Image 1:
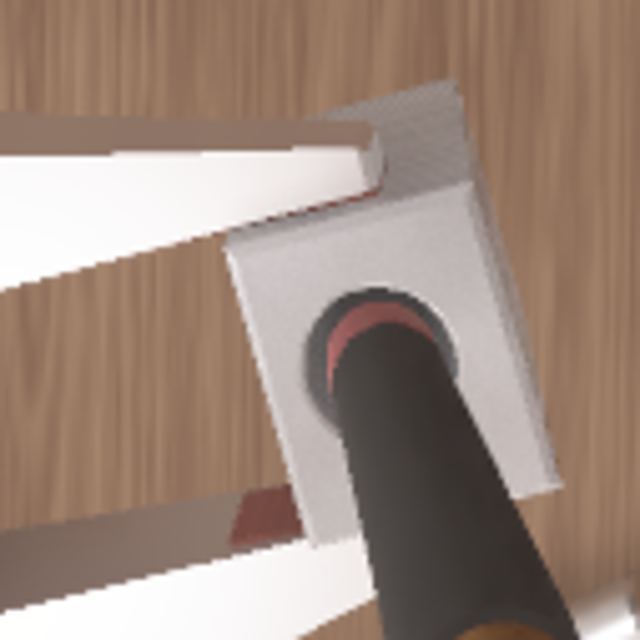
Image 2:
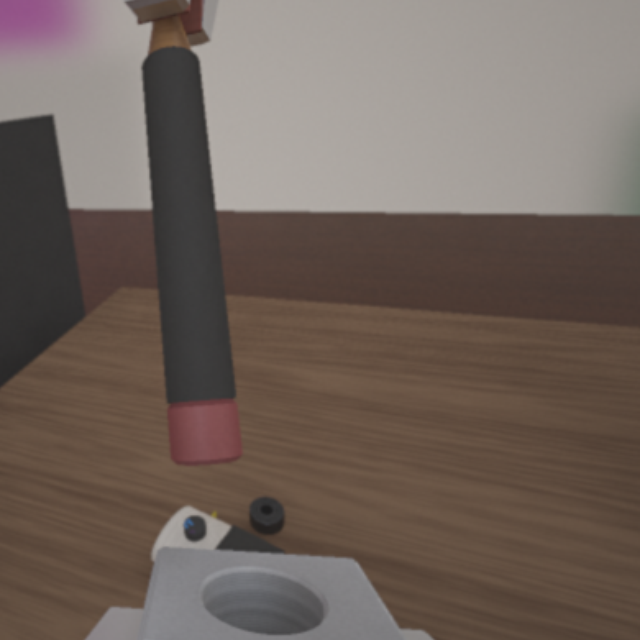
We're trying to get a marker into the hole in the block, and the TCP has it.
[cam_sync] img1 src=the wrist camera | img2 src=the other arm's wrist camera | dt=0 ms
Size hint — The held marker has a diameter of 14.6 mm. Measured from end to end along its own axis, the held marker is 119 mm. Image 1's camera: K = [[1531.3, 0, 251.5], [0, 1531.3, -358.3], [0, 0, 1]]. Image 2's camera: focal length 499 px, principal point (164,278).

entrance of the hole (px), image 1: (380,367)
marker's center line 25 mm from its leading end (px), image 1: (402,419)
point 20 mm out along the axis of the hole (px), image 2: (262,485)
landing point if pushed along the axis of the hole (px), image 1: (382,289)
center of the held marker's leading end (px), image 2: (207,461)
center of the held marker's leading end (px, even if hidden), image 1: (381,358)
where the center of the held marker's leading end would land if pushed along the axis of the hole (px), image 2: (205,582)
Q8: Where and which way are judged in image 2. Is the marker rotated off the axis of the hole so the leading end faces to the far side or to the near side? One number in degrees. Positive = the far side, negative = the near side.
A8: -8
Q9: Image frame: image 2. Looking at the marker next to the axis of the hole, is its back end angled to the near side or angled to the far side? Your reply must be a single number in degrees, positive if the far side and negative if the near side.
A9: 8
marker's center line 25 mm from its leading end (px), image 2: (195,337)
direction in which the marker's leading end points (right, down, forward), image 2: [0.08, 0.97, -0.25]
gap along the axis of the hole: 23.2 mm
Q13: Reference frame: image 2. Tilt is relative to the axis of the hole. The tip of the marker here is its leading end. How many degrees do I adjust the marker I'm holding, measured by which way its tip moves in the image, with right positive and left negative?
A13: -7°
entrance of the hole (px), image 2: (261,596)
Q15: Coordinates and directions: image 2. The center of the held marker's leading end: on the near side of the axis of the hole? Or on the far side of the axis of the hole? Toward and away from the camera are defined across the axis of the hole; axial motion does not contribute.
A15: far side
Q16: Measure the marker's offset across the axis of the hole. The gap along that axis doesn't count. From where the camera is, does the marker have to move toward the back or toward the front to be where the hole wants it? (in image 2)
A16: front
